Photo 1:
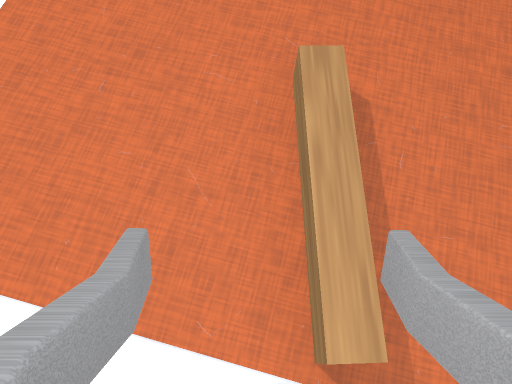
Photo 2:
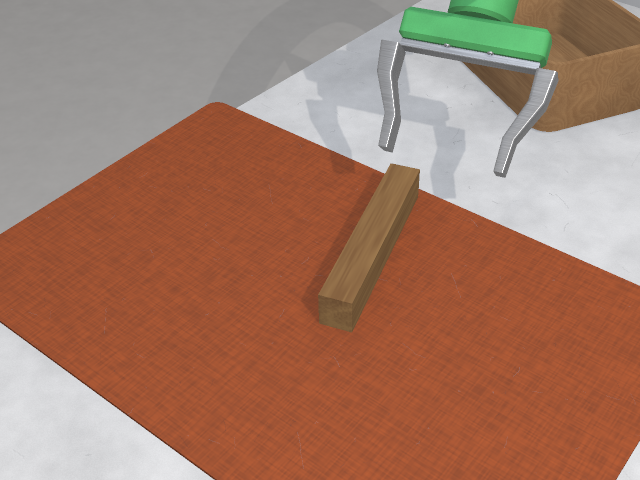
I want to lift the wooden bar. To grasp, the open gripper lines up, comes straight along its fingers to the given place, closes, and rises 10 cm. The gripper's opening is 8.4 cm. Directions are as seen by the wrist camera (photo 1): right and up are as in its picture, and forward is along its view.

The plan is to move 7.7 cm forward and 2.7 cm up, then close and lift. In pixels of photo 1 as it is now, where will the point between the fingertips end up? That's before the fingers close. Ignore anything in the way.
[263, 185]

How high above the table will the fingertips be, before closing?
0.8 cm

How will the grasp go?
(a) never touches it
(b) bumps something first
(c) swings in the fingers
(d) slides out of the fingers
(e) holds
b
